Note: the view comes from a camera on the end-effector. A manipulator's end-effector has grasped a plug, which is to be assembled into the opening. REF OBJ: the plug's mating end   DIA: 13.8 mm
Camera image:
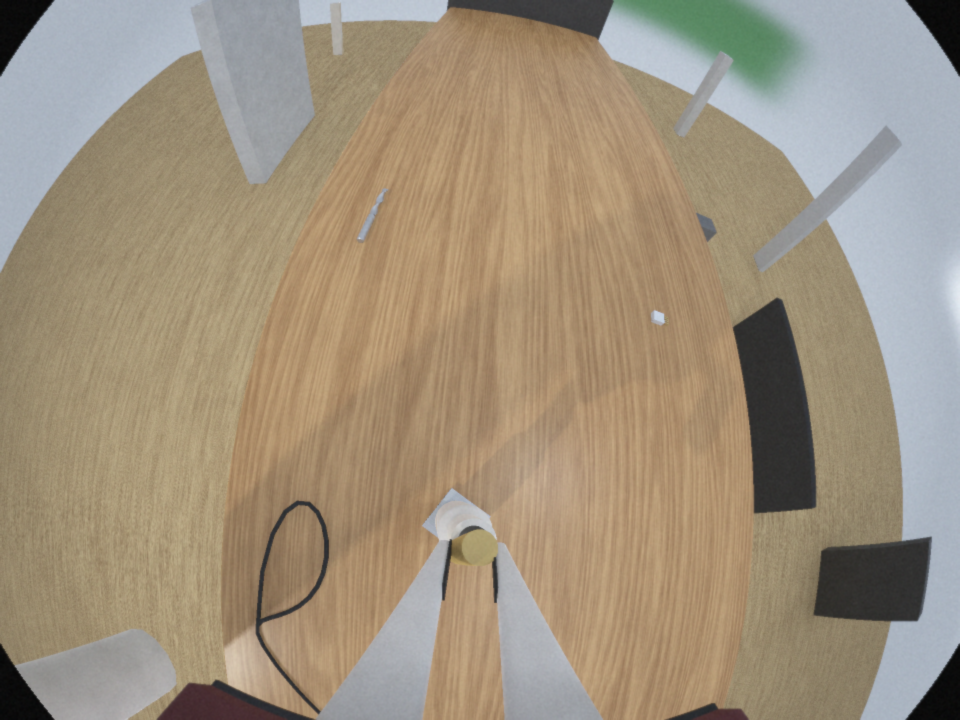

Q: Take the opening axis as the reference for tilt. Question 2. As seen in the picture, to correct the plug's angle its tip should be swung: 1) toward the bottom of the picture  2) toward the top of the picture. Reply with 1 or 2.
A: 2

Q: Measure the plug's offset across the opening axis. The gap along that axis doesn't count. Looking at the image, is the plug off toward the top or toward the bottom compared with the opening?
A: It's off toward the bottom of the image.

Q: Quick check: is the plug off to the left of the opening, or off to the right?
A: It's off to the left.

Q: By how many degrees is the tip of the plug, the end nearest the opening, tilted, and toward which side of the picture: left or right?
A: 11° to the left
